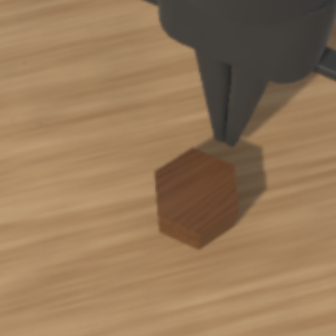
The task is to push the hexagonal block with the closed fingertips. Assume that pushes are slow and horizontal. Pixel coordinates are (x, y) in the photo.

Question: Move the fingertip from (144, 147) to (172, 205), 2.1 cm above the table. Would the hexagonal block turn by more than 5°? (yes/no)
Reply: yes
